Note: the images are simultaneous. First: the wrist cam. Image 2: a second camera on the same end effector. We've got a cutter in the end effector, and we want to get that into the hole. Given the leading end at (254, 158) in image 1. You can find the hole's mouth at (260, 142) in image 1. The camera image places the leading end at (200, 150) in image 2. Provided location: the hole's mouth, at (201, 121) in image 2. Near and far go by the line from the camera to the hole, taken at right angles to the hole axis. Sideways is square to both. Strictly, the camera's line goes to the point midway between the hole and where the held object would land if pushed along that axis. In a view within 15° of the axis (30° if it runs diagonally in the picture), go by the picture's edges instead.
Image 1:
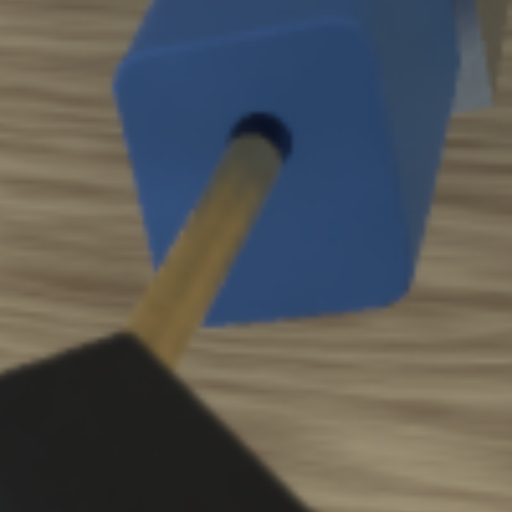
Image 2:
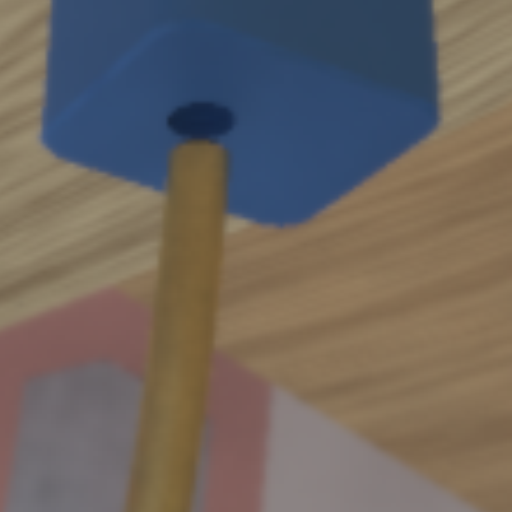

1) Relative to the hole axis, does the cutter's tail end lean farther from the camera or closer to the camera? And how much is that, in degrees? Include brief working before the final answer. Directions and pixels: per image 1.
Leading end at (254, 158)
20 mm back along its center line: (173, 308)
If it were straight, that would be at (195, 302)
The difference has a component of 13.9 px farther from the camera
At about 11.39 px/mm, that's 13.9 / 11.39 = 1.2 mm
Its tail end leans asin(1.2 / 20) = 3° that way, so its leading end points closer to the camera
Final answer: 3° farther
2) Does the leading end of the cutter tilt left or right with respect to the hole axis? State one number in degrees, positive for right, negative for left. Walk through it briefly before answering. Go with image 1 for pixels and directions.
Leading end at (254, 158)
20 mm back along its center line: (173, 308)
If it were straight, that would be at (195, 302)
The difference has a component of 18.6 px left
At about 13.01 px/mm, that's 18.6 / 13.01 = 1.4 mm
Its tail end leans asin(1.4 / 20) = 4° that way, so its leading end points right
Final answer: 4
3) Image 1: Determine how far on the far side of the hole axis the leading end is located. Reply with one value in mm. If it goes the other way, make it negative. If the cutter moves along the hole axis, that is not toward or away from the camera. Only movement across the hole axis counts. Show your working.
Image 1: leading end at (254, 158), hole at (260, 142)
Image 2: leading end at (200, 150), hole at (201, 121)
Let g be the gap along the axis, d the offset away from image 1's camera, and s the offset to the right in image 1
s ≈ 0.0 mm
In image 1 it looks 1.3 mm out along the axis: 0.53 g + 0.85 d = 1.3
In image 2 it looks 2.2 mm out along the axis: 0.86 g + 0.45 d - 0.23 s = 2.2
Solving: g = 2.6 mm, d = -0.1 mm
Final answer: -0.1
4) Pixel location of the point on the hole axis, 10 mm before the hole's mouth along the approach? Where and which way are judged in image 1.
(234, 209)
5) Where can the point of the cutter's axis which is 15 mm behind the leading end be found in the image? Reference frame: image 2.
(181, 338)
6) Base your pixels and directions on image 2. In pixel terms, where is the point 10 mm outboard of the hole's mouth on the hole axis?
(196, 238)
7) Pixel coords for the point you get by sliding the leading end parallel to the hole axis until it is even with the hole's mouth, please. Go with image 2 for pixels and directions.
(201, 120)
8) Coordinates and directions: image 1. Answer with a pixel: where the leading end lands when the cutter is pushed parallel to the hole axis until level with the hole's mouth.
(260, 142)
